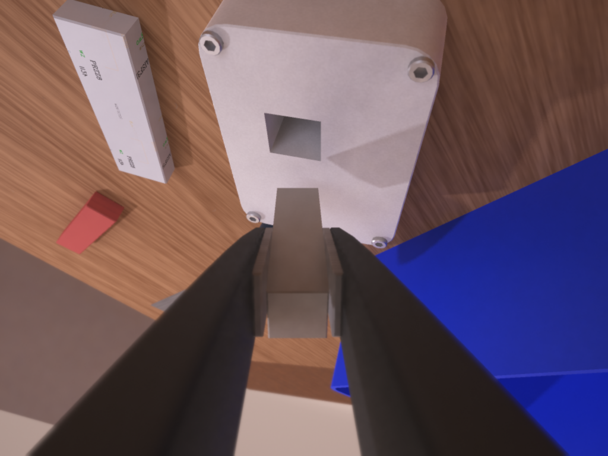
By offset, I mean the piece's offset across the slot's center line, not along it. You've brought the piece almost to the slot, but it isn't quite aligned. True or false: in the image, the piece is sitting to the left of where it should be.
False
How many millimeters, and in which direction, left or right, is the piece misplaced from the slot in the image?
9.0 mm, right
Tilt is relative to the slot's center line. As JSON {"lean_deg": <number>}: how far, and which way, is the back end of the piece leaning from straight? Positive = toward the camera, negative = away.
{"lean_deg": 32.0}
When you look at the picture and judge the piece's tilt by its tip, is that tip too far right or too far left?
The tip is too far left.
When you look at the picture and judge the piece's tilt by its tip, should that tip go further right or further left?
The tip should go further right.
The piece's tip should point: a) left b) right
b
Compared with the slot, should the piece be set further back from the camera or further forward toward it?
Further forward
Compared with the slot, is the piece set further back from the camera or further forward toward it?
Further back
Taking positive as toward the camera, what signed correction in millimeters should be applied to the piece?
+20.1 mm
